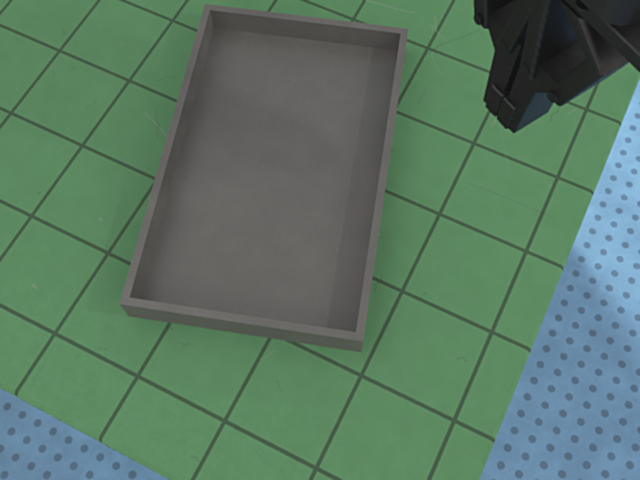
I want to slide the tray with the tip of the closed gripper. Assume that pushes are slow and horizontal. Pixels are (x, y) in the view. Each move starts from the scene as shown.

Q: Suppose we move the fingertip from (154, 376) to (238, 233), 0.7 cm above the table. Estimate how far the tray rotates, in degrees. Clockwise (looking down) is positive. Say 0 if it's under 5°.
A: 0

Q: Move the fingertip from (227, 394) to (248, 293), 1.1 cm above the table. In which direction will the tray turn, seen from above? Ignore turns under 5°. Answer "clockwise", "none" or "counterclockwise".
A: none

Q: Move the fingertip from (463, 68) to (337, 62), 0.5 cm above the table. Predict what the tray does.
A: It slides, and turns counterclockwise by about 20° (seen from above).
